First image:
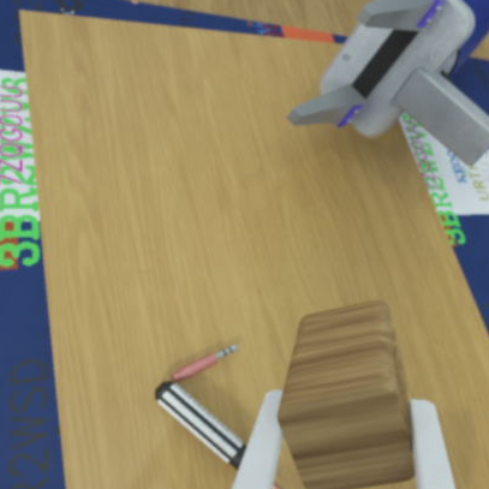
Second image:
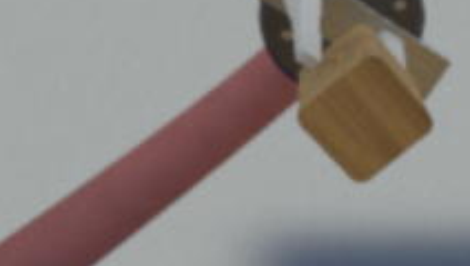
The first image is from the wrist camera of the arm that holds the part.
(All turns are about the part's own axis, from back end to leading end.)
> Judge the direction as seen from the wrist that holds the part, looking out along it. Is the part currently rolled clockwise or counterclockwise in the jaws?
Counterclockwise
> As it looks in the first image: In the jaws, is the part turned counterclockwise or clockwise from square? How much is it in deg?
Counterclockwise, 17°
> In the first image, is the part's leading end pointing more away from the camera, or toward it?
Away
